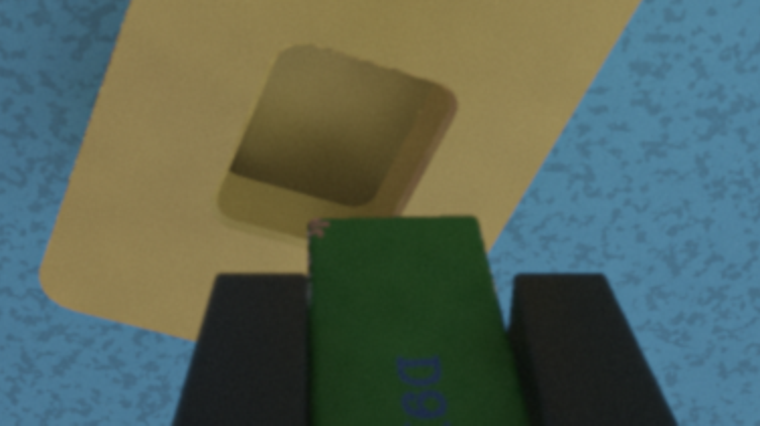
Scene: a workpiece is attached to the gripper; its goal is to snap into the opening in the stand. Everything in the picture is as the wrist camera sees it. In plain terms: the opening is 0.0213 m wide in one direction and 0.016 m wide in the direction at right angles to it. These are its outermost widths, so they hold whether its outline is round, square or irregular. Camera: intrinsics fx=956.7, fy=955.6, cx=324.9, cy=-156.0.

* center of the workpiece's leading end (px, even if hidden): x=390, y=302
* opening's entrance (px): x=330, y=158
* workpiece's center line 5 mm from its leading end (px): x=396, y=357
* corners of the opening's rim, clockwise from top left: x=285, y=41, x=460, y=94, x=370, y=261, x=209, y=218
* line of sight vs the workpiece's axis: 46 degrees
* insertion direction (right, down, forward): [0.00, -0.42, 0.91]
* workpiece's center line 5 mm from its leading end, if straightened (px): x=394, y=361
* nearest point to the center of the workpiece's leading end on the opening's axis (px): x=331, y=288
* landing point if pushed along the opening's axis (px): x=380, y=171

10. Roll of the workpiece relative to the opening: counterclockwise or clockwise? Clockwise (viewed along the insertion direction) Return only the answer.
counterclockwise

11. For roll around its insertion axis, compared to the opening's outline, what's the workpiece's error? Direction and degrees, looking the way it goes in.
Counterclockwise 20°

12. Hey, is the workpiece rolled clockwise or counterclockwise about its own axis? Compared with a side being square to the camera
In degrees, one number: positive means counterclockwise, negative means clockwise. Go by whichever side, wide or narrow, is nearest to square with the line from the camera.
-6

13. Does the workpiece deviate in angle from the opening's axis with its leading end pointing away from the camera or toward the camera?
away

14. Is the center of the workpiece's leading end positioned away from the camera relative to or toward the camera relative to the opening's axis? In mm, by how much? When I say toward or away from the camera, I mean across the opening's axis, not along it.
away, 1.8 mm

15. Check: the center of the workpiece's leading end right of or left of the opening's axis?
right

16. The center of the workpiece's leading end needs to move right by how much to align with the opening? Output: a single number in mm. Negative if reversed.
-4.5
